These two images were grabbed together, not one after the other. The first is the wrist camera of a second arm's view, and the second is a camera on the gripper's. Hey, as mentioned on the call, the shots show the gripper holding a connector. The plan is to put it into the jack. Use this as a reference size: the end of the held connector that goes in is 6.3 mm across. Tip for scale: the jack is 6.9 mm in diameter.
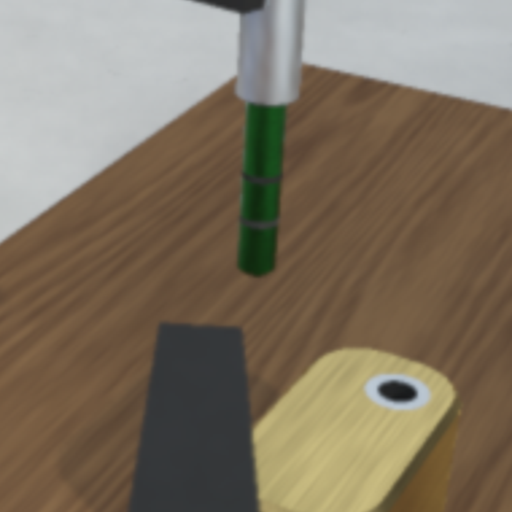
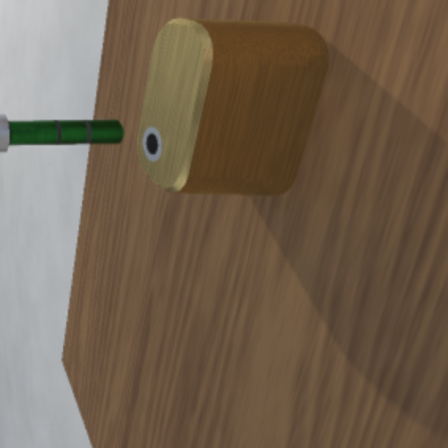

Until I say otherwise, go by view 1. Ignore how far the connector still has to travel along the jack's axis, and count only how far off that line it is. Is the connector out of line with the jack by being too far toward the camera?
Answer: Yes
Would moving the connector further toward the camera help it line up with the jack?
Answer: No
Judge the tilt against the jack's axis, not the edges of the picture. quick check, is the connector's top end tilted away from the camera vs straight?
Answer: yes
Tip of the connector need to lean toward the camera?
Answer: No
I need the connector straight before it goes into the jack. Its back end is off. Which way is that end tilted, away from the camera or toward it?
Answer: Away from the camera.
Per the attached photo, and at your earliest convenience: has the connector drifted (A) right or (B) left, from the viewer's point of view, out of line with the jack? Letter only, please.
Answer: B
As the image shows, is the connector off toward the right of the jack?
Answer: No
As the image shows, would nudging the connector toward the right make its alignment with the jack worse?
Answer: No
